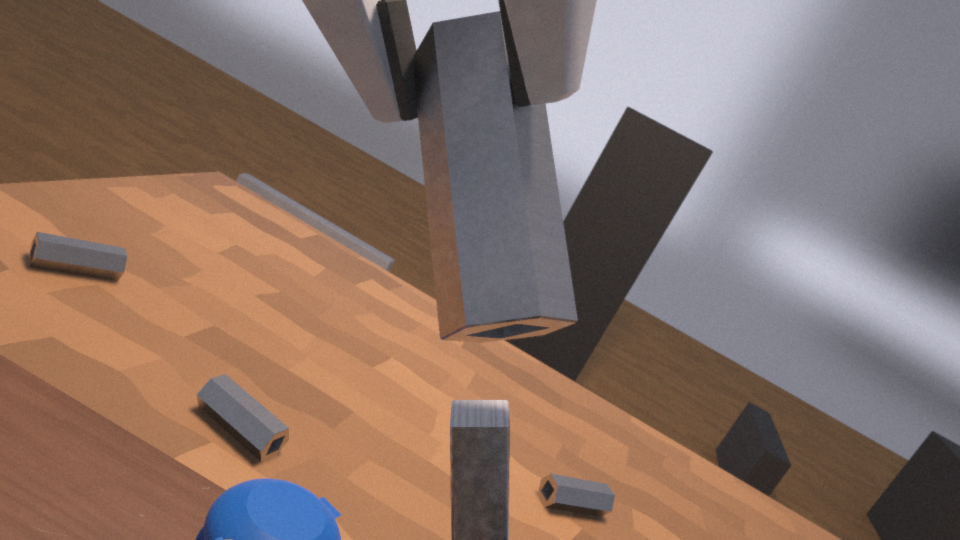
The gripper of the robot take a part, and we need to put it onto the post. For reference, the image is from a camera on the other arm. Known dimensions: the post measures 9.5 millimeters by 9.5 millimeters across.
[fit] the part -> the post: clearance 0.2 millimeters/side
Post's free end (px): (480, 412)
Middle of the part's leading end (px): (508, 331)
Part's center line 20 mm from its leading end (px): (493, 209)
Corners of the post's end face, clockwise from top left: (451, 399), (508, 399), (510, 427), (449, 427)
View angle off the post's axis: 63°
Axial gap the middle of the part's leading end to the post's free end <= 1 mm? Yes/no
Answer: No
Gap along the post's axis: 15 mm
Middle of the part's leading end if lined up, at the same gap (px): (480, 327)
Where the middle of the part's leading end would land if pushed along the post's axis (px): (507, 418)
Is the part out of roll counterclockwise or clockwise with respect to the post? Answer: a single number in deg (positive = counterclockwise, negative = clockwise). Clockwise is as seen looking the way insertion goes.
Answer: -35
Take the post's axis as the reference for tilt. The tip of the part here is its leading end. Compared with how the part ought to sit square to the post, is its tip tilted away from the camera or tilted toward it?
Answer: Toward it
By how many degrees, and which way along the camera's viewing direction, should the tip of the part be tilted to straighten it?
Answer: 29° away from the camera
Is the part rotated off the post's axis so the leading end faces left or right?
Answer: Right
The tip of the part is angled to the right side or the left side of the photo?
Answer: It is angled to the right side.
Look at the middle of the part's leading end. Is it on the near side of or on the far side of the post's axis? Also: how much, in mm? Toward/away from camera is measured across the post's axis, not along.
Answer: 2 mm to the near side
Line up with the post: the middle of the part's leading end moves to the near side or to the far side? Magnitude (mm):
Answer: 2 mm to the far side
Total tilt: 30°
